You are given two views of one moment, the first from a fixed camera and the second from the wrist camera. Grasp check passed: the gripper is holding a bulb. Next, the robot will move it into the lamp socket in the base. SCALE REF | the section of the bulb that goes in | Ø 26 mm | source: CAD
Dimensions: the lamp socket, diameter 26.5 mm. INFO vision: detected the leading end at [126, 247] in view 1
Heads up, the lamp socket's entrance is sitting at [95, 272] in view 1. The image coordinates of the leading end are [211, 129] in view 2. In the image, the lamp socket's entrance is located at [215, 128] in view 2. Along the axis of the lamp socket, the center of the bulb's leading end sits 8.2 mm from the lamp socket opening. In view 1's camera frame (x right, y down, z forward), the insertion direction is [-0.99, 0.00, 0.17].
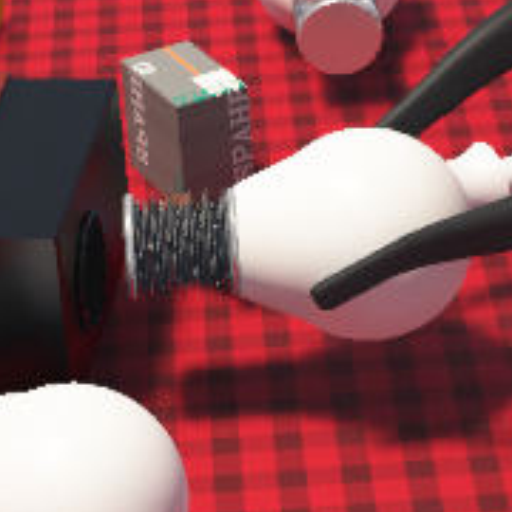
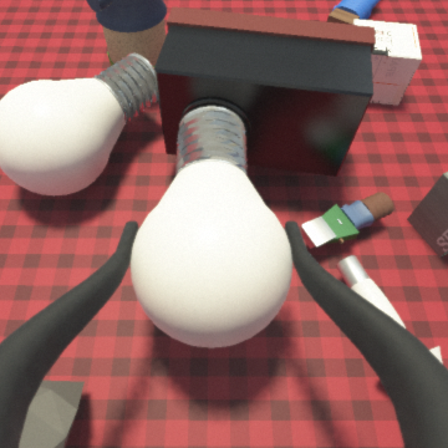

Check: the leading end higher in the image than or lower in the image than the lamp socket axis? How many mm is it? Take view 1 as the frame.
6 mm higher
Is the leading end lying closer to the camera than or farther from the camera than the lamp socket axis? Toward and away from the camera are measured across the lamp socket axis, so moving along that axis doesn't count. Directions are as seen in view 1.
Closer
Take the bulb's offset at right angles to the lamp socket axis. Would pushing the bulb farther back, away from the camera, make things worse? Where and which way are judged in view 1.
No
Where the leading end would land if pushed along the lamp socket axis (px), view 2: [215, 114]
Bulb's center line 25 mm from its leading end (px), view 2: [211, 182]
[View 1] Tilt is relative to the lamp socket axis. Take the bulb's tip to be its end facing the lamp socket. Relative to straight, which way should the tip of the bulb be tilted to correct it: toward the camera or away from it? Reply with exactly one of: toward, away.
away
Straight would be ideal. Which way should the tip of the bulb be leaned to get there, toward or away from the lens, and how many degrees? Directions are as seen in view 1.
Away from the lens, 9°
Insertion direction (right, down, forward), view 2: [0.17, -0.84, 0.51]
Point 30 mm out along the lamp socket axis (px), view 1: [221, 274]
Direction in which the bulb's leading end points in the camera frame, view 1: [-1.00, 0.06, 0.01]
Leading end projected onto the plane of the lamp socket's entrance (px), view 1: [92, 246]
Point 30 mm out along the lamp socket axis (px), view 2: [202, 186]
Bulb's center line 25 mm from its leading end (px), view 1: [233, 241]
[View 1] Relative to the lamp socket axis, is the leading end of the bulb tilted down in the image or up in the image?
Down
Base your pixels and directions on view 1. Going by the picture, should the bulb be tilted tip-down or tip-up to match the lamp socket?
tip-up
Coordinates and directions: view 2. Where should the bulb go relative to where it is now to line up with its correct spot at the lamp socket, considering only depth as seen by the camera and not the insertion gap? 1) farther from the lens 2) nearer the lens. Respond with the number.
1
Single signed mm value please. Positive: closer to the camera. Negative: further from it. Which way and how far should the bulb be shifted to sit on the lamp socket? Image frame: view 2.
-7
